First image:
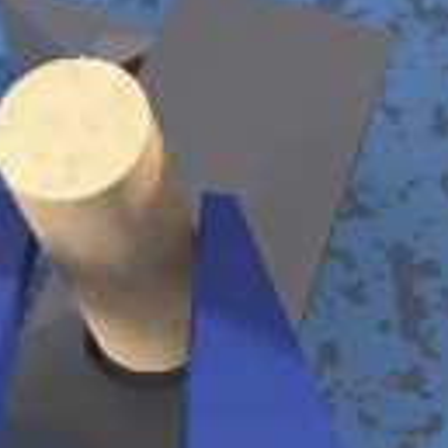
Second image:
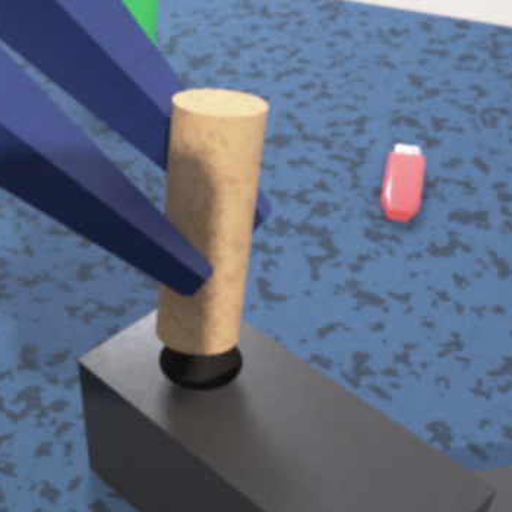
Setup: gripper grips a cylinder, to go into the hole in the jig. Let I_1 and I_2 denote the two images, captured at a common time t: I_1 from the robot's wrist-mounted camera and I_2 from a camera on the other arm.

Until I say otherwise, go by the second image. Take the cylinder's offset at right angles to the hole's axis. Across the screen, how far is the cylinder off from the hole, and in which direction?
1 mm to the left

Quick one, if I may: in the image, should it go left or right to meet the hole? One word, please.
right

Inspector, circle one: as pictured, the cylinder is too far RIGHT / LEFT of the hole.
Left

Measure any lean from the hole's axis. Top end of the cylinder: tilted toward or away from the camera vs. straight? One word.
away

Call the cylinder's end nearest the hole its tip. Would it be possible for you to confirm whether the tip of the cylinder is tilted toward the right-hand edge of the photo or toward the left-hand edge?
It is tilted toward the left-hand edge.
